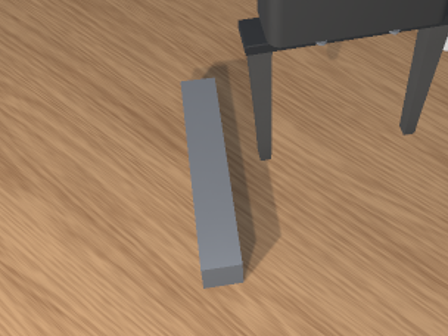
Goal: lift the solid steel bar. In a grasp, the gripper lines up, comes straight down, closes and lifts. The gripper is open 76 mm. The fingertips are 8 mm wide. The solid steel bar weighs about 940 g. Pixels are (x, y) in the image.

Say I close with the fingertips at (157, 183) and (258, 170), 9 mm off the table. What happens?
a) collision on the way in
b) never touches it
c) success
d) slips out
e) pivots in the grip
c
